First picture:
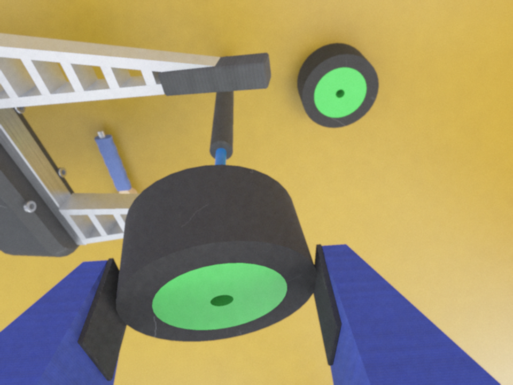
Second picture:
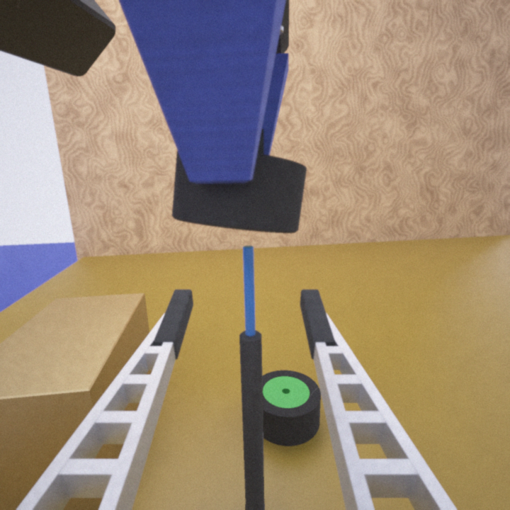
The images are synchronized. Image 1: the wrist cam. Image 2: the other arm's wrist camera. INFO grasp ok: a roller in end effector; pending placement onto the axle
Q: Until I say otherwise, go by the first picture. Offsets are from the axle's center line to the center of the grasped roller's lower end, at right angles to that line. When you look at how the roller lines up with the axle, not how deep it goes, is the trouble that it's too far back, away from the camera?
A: No
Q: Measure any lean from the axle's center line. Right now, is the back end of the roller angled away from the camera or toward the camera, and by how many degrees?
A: Away from the camera, 6 degrees
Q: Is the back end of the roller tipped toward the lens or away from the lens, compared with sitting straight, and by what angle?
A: Away from the lens, 6°
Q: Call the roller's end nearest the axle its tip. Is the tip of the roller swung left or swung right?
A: It's swung left.
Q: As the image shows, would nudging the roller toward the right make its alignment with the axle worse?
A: No
